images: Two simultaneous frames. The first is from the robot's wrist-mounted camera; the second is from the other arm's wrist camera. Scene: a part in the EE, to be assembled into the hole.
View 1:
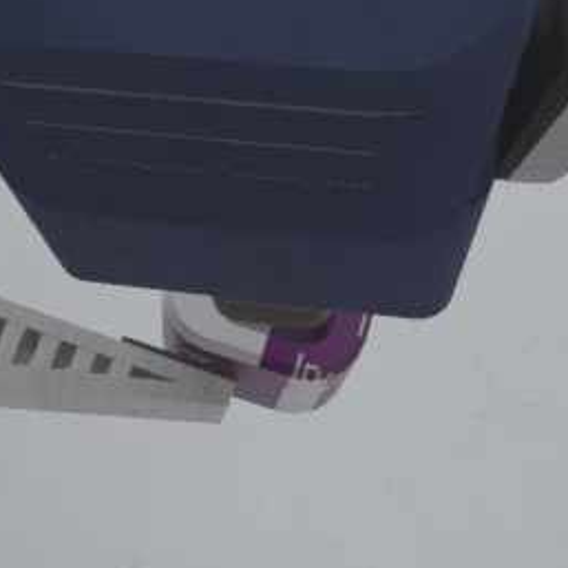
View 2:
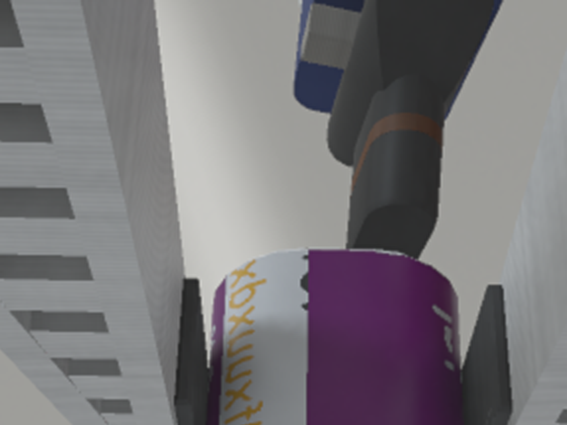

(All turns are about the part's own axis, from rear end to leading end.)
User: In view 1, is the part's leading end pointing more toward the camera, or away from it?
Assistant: away
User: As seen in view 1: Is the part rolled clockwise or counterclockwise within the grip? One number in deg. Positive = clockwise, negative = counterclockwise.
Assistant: 6
